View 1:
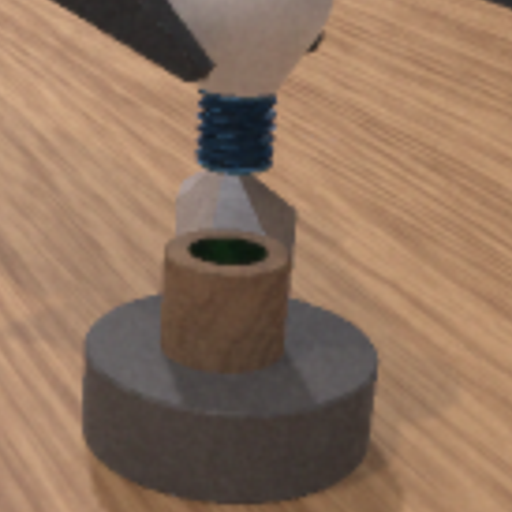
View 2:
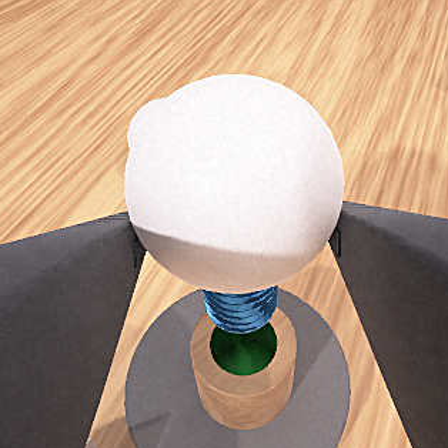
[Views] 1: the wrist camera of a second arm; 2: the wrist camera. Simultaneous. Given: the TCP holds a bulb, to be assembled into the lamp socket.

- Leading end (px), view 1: [234, 163]
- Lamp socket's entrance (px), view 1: [228, 250]
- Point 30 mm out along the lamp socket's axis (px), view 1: [235, 116]
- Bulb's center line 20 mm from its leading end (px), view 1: [239, 72]
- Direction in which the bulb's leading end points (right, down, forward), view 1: [-0.02, 0.93, 0.35]
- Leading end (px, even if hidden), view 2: [241, 301]
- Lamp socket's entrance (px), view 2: [243, 342]
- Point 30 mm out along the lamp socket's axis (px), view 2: [240, 276]
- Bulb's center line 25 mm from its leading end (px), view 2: [237, 233]
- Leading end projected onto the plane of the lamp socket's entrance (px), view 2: [243, 341]
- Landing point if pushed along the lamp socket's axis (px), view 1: [228, 250]
